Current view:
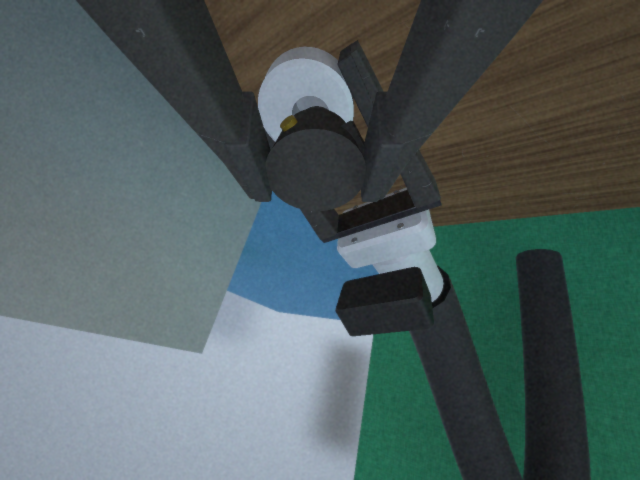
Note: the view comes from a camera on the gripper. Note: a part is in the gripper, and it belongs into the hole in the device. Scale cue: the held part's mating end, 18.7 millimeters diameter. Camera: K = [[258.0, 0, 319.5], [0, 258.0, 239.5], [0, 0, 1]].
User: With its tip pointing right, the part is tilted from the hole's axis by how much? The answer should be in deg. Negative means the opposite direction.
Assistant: -3.5
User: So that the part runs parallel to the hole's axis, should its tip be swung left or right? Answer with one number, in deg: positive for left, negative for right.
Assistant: -3.5
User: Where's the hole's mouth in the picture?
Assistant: (310, 115)
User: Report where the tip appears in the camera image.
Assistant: (317, 124)
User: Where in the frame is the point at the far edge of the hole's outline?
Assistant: (308, 133)
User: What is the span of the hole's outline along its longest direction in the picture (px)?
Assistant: 39
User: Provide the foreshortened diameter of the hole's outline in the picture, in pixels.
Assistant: 37
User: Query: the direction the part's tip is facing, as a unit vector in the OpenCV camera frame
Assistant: [0.01, -0.79, 0.61]
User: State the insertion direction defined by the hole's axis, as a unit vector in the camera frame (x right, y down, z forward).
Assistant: [0.07, -0.79, 0.60]
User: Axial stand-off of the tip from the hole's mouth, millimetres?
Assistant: 7.1 mm
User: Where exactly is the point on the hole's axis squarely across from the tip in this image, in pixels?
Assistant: (309, 123)
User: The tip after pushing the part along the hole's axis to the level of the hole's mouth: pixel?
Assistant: (318, 117)
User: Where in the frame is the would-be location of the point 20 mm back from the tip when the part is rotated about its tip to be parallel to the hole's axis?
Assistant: (313, 148)
